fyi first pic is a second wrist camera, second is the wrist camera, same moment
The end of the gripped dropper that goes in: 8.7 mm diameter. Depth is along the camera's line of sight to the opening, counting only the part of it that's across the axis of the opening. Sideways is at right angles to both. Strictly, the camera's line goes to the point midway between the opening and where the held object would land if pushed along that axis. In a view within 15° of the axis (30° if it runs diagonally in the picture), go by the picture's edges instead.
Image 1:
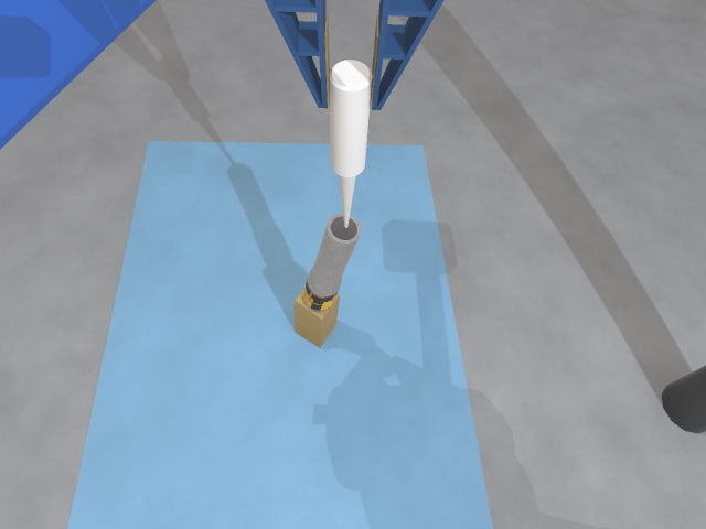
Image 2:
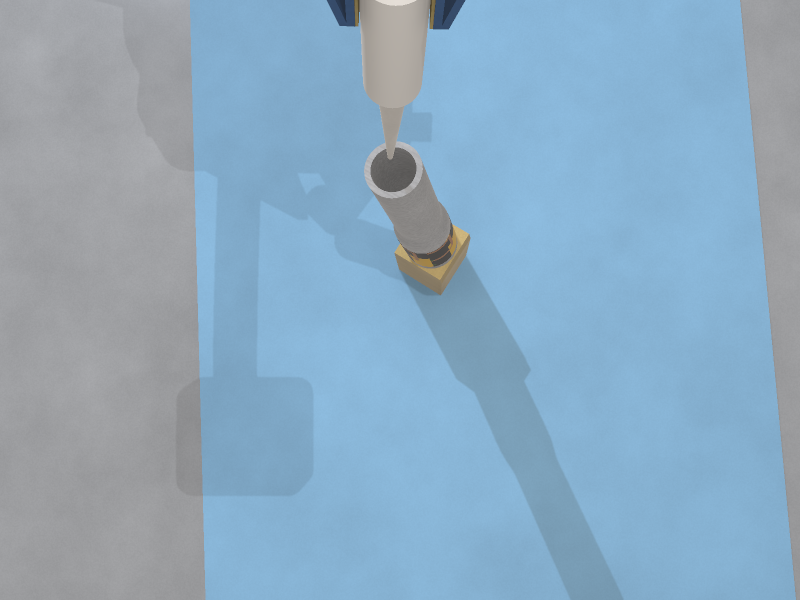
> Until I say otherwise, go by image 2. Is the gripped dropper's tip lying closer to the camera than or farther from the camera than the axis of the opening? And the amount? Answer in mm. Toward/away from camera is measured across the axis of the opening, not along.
2.1 mm farther

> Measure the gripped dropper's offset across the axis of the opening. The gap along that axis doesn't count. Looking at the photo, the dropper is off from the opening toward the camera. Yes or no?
No

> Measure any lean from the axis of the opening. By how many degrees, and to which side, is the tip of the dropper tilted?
9.7° to the left

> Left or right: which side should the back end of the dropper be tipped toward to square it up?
Left
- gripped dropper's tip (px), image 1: (346, 226)
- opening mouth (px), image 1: (344, 228)
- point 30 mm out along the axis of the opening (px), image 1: (355, 197)
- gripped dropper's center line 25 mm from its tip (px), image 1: (346, 201)
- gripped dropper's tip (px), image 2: (390, 156)
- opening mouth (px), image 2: (393, 169)
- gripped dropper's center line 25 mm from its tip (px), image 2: (391, 126)
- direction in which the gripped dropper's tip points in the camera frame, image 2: [-0.02, 0.19, 0.98]
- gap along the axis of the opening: 5.7 mm
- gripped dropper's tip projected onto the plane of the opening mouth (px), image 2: (393, 162)
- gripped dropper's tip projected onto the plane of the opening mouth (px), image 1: (344, 231)

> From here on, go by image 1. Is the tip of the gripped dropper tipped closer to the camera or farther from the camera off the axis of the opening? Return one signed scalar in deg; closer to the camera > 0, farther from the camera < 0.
-4.1

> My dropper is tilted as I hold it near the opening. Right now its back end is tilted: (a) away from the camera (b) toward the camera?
b
